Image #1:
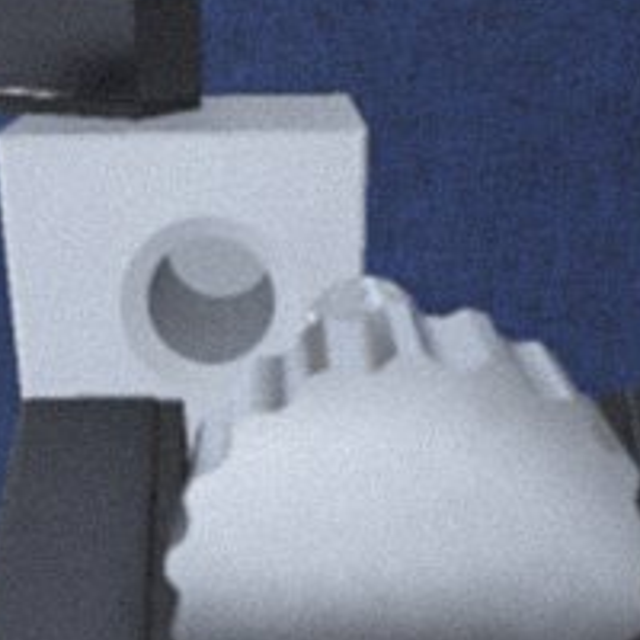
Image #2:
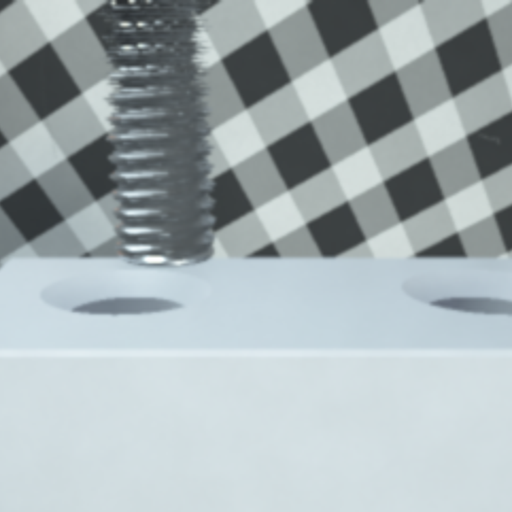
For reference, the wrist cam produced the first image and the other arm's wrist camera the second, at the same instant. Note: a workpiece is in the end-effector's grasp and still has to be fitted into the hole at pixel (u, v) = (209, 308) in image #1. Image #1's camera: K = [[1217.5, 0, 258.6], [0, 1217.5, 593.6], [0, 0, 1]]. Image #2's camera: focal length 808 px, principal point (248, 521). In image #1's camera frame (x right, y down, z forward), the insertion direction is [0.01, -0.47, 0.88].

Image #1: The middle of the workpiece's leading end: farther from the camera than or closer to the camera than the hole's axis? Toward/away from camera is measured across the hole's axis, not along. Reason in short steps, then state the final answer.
Image #1: tip at (361, 335), hole at (209, 308)
Image #2: tip at (166, 255), hole at (126, 290)
Let g be the gap along the axis, d the offset away from image #1's camera, and s the offset to the right in image #1
s ≈ 12.1 mm
In image #1 it looks 0.1 mm out along the axis: 0.26 g + 0.94 d - 0.23 s = 0.1
In image #2 it looks 3.2 mm out along the axis: 0.97 g - 0.03 d + 0.25 s = 3.2
Solving: g = 0.3 mm, d = 3.0 mm
Final answer: Farther

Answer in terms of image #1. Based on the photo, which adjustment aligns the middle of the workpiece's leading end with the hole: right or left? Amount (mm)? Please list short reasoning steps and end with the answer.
Tip at (361, 335), hole at (209, 308)
Gap along the axis ≈ 0.2 mm
Pushed straight in, it lands at (361, 334)
Its miss has a component of 149.8 px right
Scale that way ≈ 12.42 px/mm
Offset = 149.8 / 12.42 = 12.1 mm
Final answer: Left, 12.1 mm
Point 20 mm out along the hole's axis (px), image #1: (197, 387)
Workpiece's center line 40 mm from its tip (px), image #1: (403, 555)
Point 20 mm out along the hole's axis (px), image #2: (105, 14)
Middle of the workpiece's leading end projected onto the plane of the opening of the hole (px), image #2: (166, 257)
